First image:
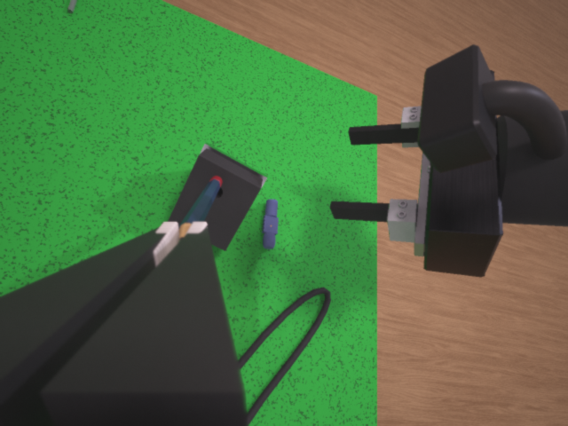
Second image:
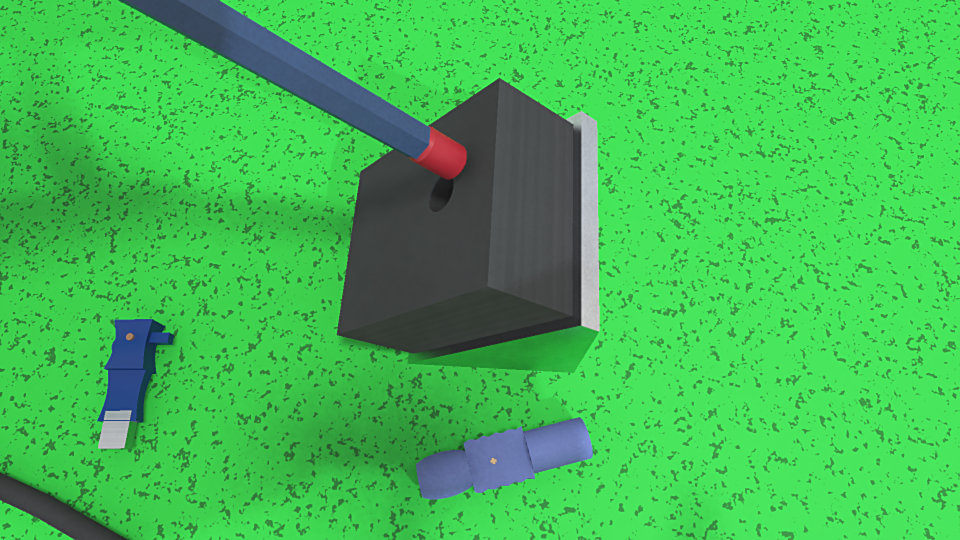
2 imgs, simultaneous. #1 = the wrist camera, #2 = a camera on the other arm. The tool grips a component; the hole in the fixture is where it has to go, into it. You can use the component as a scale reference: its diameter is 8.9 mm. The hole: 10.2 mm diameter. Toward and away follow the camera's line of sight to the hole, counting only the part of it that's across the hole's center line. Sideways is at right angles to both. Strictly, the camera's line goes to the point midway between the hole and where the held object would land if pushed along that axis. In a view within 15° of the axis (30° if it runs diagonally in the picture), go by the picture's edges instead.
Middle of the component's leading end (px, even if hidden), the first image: [216, 181]
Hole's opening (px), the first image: [216, 191]
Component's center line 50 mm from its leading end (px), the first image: [207, 197]
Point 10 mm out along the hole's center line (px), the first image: [213, 196]
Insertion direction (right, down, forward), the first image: [0.00, -0.40, 0.92]
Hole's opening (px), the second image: [440, 192]
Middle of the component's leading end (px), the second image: [456, 163]
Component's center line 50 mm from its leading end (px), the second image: [267, 55]
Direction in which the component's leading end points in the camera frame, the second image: [0.67, 0.28, 0.69]
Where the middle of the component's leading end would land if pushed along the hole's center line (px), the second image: [464, 167]
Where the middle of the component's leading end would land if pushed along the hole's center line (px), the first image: [217, 180]
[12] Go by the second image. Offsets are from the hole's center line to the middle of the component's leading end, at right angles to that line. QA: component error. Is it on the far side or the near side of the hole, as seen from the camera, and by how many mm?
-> Near side, 5 mm
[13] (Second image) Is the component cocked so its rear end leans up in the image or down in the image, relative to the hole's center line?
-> Up
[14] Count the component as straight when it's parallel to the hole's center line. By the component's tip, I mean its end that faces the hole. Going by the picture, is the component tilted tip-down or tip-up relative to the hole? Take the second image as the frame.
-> tip-down
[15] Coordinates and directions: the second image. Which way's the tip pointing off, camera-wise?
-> Away from the camera.
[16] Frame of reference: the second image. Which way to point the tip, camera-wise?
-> Toward the camera.
